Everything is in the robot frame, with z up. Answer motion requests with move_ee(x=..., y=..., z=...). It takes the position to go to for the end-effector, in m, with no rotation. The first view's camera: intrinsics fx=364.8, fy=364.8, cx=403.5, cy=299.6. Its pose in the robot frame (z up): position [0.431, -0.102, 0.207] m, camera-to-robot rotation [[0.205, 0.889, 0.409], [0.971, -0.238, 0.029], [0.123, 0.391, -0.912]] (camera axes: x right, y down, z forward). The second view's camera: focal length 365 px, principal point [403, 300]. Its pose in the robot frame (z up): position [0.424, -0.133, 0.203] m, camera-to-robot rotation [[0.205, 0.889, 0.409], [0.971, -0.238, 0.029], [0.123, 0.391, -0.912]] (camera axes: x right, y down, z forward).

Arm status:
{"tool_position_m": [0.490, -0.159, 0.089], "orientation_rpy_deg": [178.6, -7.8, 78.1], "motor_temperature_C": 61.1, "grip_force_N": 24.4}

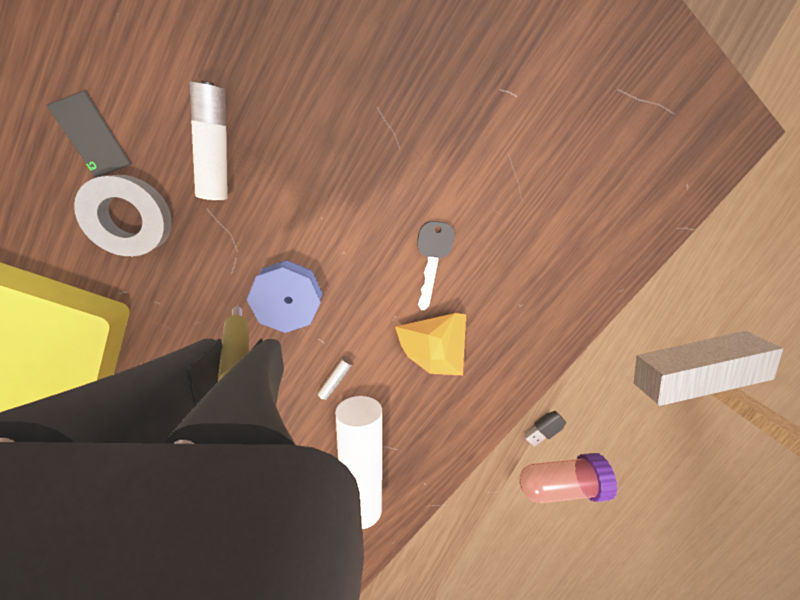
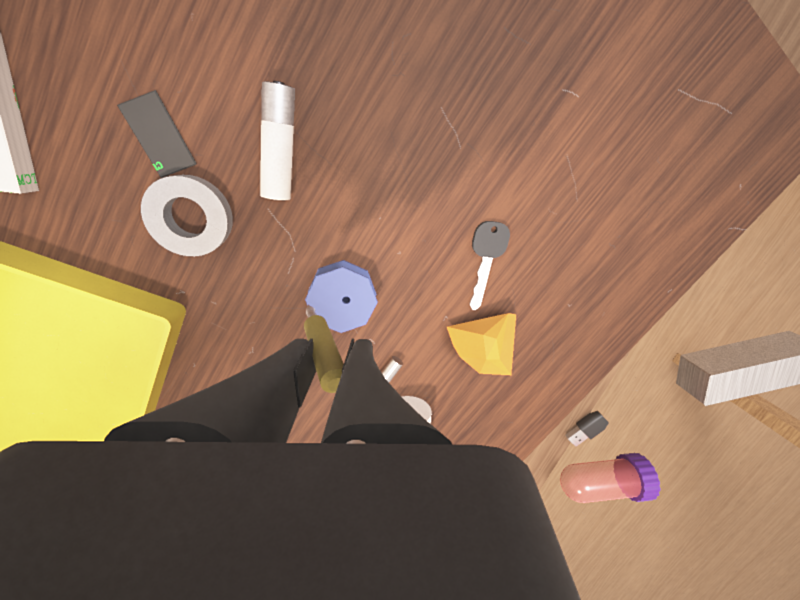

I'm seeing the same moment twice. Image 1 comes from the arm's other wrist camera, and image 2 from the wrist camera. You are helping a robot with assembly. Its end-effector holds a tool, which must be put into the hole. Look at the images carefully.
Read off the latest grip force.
24.4 N

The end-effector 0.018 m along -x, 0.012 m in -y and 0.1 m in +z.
move_ee(x=0.472, y=-0.171, z=0.189)
